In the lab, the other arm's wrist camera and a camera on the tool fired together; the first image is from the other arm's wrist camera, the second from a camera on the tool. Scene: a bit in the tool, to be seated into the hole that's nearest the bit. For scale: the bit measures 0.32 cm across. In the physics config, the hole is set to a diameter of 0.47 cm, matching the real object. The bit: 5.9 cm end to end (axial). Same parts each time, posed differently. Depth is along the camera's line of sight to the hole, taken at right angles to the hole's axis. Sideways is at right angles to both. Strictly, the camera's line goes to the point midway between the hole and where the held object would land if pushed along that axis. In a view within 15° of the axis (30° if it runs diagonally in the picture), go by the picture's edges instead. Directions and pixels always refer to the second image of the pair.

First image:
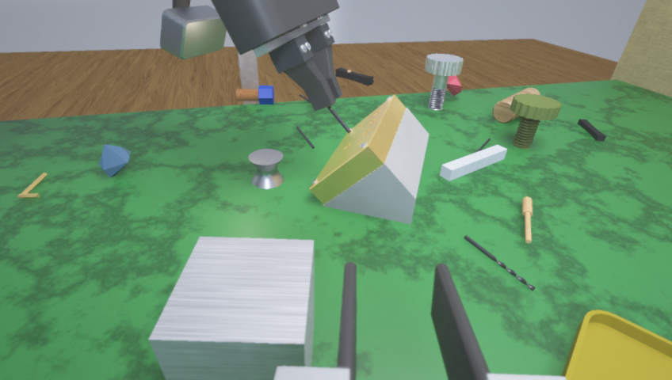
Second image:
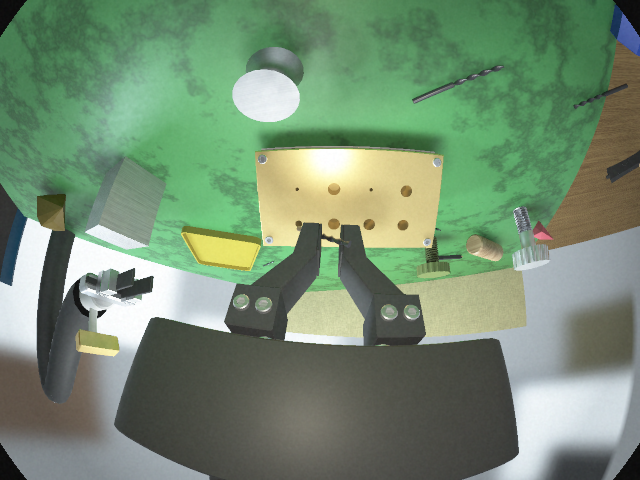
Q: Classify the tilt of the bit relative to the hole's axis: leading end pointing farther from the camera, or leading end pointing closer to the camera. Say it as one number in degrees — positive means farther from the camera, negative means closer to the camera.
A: 25
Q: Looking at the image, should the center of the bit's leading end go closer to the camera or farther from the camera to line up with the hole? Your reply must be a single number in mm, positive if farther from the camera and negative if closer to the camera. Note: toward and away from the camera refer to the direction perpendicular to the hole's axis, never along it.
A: 1.8
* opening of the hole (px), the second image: [298, 223]
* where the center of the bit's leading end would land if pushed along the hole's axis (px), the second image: [301, 222]
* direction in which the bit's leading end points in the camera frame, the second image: [-0.43, -0.15, 0.89]

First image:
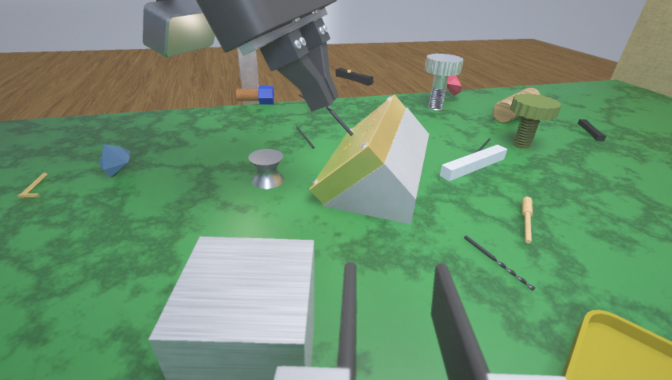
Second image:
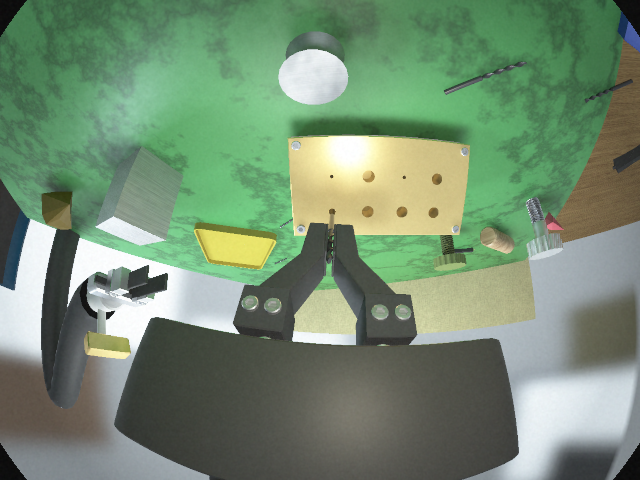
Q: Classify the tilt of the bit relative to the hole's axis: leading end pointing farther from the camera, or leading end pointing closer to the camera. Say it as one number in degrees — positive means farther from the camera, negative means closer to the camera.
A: 0
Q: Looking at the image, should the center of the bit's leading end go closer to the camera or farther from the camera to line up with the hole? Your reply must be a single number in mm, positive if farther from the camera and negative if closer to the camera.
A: 0.0
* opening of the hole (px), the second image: [332, 211]
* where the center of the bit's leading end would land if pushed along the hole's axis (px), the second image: [332, 211]
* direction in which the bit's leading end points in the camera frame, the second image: [0.06, -0.40, 0.91]

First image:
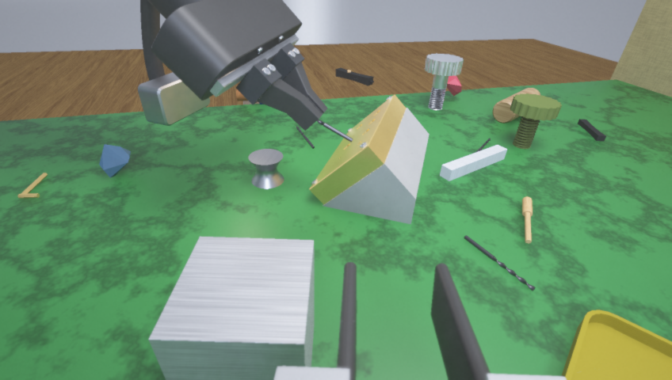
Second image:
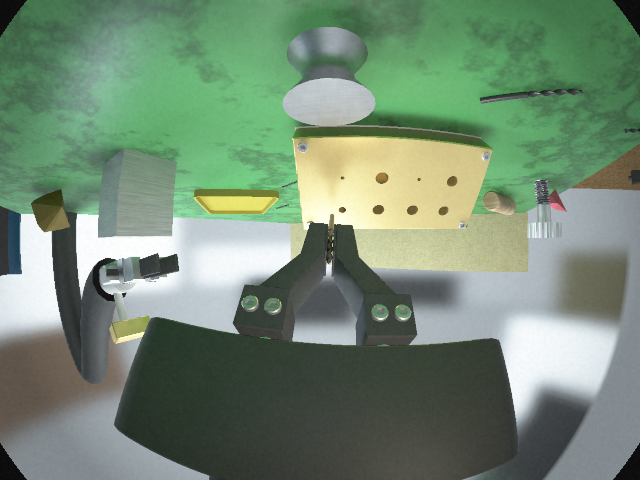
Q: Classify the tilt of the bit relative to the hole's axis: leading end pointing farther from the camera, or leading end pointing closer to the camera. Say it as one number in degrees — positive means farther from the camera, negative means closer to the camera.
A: 20
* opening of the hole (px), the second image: [342, 210]
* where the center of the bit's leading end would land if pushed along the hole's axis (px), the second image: [332, 210]
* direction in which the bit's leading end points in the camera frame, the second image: [0.06, -0.40, 0.91]

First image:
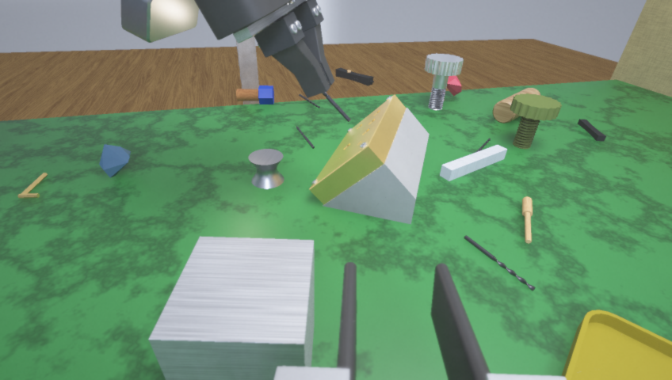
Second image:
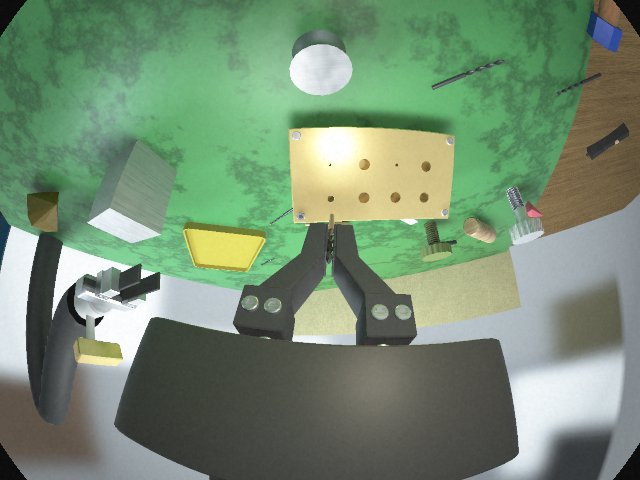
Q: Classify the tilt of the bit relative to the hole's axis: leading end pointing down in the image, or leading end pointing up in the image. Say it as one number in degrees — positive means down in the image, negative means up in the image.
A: -1
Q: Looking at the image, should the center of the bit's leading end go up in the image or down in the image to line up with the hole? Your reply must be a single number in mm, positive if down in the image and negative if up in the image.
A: -7.0
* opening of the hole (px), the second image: [330, 198]
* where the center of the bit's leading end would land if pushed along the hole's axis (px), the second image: [329, 208]
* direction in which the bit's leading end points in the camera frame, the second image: [0.06, -0.40, 0.91]
